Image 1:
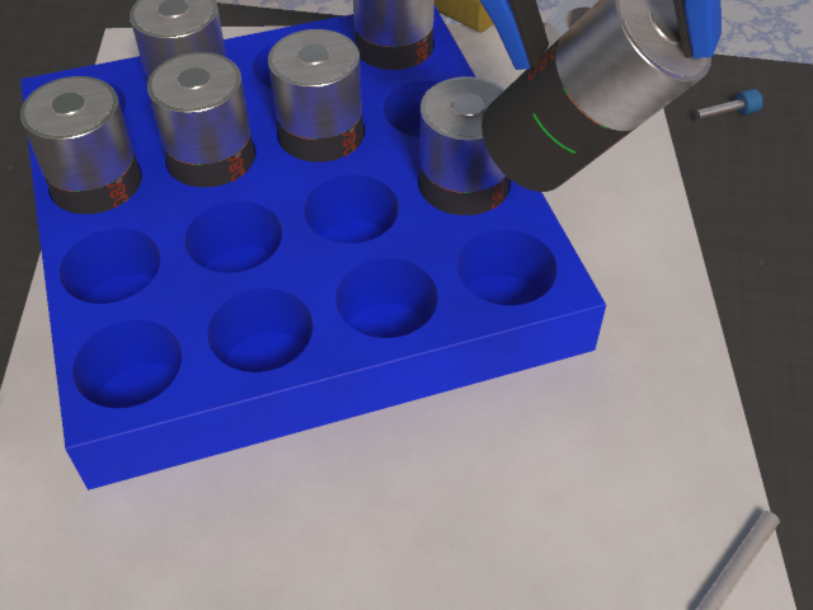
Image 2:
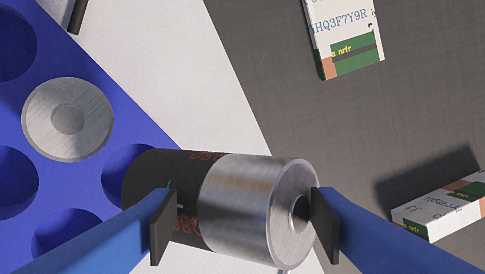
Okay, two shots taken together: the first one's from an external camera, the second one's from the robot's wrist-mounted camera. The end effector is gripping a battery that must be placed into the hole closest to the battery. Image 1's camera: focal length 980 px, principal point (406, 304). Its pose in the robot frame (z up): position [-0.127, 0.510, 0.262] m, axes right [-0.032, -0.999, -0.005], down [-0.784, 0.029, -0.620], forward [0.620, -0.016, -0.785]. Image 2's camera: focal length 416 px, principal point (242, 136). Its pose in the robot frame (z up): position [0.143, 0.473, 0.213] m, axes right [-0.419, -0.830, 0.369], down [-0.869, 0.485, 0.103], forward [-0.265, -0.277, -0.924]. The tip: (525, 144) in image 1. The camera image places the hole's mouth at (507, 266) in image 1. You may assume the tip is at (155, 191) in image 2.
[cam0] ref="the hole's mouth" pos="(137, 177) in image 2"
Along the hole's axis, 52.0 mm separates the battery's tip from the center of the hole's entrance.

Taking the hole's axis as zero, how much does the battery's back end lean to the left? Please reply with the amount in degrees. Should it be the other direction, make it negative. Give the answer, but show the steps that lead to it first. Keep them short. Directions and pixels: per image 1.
Tip at (525, 144)
50 mm back along its center line: (636, 50)
If it were straight, that would be at (542, 4)
The difference has a component of 99.0 px to the right
At about 3.79 px/mm, that's 99.0 / 3.79 = 26.1 mm
Its back end leans asin(26.1 / 50) = 31° that way, so its tip points to the left
So: -31
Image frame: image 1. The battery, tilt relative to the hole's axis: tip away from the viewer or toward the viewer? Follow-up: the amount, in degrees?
away, 8°
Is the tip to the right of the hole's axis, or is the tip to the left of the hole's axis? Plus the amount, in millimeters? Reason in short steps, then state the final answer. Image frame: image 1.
Tip at (525, 144), hole at (507, 266)
Gap along the axis ≈ 52.0 mm
Pushed straight in, it lands at (512, 256)
Its miss has a component of 4.0 px to the right
Scale that way ≈ 2.9 px/mm
Offset = 4.0 / 2.9 = 1.4 mm
So: right, 1.4 mm
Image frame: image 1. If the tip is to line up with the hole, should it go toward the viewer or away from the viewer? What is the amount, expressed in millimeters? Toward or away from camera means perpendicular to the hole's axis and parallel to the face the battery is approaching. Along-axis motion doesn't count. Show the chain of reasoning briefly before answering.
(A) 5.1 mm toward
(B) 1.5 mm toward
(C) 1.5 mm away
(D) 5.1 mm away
Image 1: tip at (525, 144), hole at (507, 266)
Image 2: tip at (155, 191), hole at (137, 177)
Let g be the gap along the axis, d the offset away from image 1's camera, and s the offset to the right in image 1
s ≈ 1.4 mm
In image 1 it looks 37.7 mm out along the axis: 0.65 g + 0.76 d = 37.7
In image 2 it looks 8.1 mm out along the axis: 0.24 g - 0.94 d + 0.26 s = 8.1
Solving: g = 52.1 mm, d = 5.1 mm
So: A
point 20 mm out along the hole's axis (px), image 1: (511, 226)
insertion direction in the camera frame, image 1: [0.01, 0.62, 0.78]
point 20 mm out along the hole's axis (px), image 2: (143, 186)
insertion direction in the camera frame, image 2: [-0.37, -0.10, 0.92]
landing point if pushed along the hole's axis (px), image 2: (137, 167)
